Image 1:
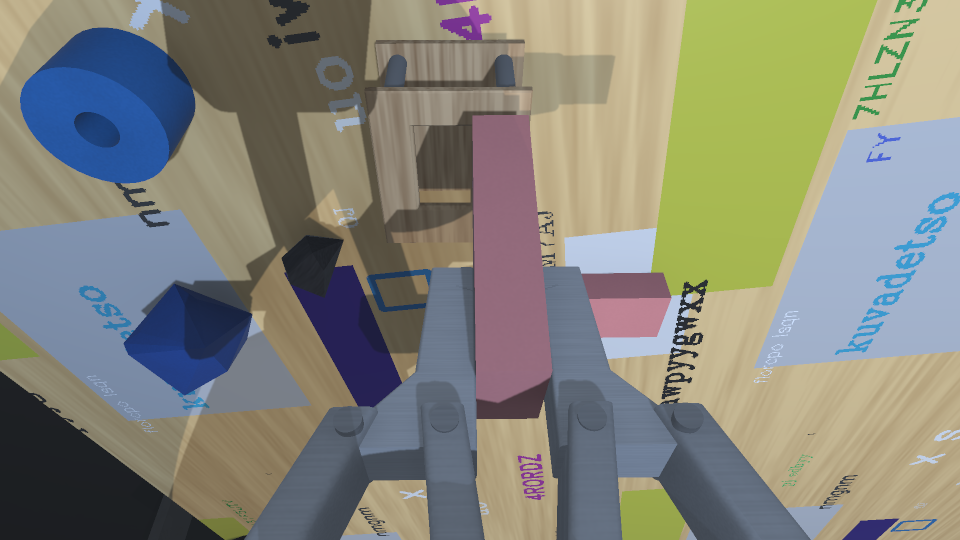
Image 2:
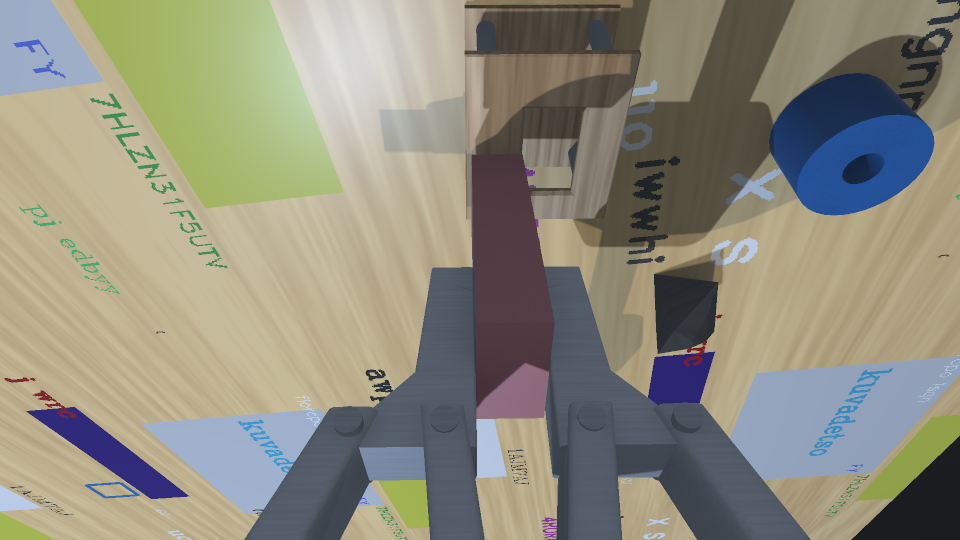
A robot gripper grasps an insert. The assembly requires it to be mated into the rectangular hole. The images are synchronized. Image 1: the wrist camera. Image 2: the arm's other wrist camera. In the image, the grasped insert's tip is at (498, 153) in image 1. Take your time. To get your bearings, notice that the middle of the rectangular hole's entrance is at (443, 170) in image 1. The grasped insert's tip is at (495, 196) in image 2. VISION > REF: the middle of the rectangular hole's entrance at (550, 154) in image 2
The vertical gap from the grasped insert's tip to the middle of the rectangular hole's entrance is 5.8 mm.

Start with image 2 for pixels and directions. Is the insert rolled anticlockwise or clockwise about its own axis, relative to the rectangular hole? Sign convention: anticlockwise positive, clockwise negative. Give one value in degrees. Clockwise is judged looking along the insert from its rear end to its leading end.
0

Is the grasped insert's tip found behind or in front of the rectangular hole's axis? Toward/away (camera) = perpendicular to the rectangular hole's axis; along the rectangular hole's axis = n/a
behind

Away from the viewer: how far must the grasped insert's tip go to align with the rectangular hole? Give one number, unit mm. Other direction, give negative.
-7.0
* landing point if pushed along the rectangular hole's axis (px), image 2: (495, 183)
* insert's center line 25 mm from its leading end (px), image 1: (502, 234)
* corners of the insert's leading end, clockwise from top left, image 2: (471, 154), (522, 154), (518, 235), (471, 235)
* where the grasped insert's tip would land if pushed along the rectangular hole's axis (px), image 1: (497, 140)
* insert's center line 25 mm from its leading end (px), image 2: (501, 251)

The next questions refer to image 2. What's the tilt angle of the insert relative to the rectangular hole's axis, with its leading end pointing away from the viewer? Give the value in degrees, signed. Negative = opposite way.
10

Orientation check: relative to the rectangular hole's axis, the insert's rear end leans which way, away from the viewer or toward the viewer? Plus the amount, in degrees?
toward, 10 degrees
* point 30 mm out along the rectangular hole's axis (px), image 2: (564, 233)
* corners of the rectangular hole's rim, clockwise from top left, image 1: (412, 128), (470, 128), (470, 207), (419, 207)
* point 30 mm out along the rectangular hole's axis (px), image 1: (440, 249)

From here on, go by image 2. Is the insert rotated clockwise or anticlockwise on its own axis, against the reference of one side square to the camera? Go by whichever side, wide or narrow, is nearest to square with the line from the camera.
clockwise

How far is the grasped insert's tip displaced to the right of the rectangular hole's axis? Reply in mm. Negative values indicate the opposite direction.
-15.3

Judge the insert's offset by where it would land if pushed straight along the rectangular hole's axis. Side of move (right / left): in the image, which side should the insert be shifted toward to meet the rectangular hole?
Right

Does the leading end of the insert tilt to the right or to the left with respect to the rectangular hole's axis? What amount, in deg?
left, 2 degrees

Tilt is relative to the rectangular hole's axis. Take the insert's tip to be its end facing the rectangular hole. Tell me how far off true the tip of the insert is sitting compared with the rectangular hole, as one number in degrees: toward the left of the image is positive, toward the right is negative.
2°

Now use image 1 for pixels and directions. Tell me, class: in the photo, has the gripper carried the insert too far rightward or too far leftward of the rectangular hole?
It has carried it too far rightward.

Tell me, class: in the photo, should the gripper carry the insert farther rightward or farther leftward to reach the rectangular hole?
It should carry it farther leftward.
